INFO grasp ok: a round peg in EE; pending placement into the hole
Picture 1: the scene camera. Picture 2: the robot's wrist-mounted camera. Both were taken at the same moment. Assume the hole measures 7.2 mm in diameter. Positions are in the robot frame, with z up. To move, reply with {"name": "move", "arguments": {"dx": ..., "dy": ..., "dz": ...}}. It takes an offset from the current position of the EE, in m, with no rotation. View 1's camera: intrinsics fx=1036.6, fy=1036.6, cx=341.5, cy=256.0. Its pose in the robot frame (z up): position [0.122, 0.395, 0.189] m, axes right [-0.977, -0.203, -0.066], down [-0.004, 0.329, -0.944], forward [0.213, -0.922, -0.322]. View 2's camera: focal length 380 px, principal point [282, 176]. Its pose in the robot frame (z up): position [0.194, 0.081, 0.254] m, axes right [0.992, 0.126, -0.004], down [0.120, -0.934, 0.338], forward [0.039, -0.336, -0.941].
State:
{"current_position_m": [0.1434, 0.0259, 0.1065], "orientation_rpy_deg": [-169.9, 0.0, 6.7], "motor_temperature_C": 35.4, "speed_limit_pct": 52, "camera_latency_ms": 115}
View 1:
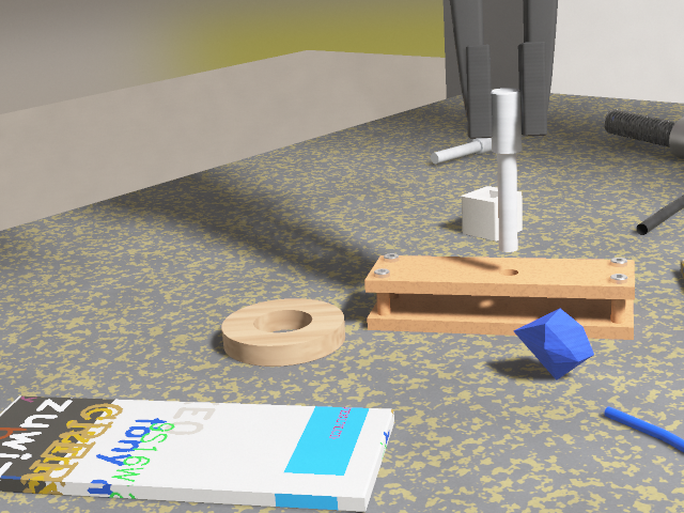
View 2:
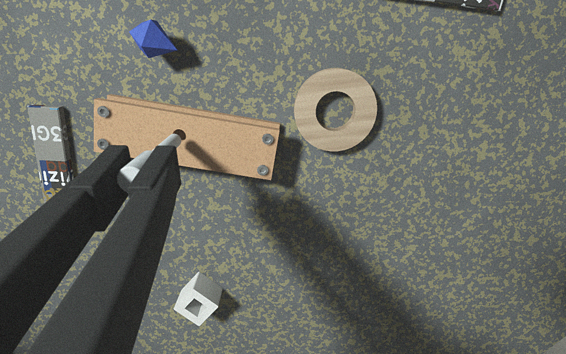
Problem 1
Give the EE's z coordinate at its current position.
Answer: 0.1065
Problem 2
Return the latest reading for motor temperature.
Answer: 35.4 C
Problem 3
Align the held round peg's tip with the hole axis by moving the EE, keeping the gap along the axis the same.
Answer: {"name": "move", "arguments": {"dx": -0.0001, "dy": 0.0001, "dz": 0.0000}}
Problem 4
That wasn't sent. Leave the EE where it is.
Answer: {"name": "move", "arguments": {"dx": 0.0000, "dy": 0.0000, "dz": 0.0000}}
